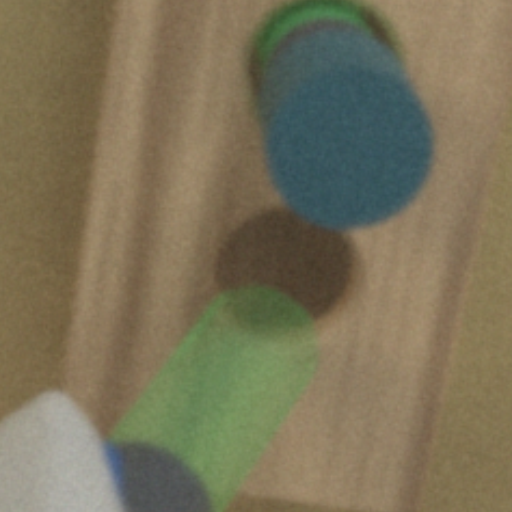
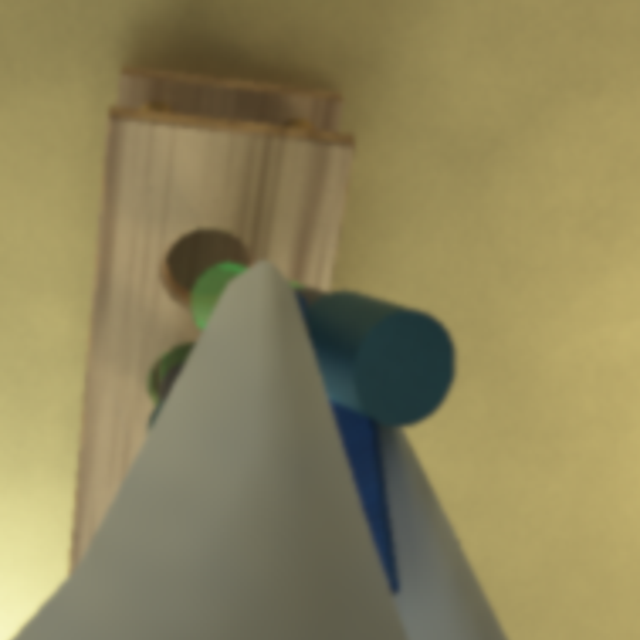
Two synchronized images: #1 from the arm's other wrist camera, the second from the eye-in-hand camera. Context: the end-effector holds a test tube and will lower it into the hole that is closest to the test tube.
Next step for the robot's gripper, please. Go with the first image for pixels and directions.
Swing the test tube's back end 27 deg right and 11 deg toward the camera, pivoting on its tip. Shift the test tube 2.0 mm right. Then slide it straight in.
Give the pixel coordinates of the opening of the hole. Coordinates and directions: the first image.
[285, 279]
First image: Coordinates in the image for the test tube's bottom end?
[265, 333]
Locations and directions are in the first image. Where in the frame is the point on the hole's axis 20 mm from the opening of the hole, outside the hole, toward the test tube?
[301, 371]
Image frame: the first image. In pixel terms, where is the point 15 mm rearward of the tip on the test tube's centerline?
[182, 451]
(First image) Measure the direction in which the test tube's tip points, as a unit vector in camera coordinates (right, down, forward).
[0.44, -0.54, 0.72]
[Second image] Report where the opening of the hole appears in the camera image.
[208, 270]
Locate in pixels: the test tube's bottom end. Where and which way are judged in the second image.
[222, 299]
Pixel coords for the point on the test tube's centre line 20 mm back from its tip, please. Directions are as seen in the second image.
[298, 328]
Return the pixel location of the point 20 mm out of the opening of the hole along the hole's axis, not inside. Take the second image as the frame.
[204, 345]
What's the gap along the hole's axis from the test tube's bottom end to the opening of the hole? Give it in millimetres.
10.1 mm
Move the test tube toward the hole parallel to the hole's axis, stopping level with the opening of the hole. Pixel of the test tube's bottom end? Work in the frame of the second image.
[223, 263]
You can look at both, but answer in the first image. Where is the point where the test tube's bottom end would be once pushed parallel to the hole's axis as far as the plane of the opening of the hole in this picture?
[259, 289]
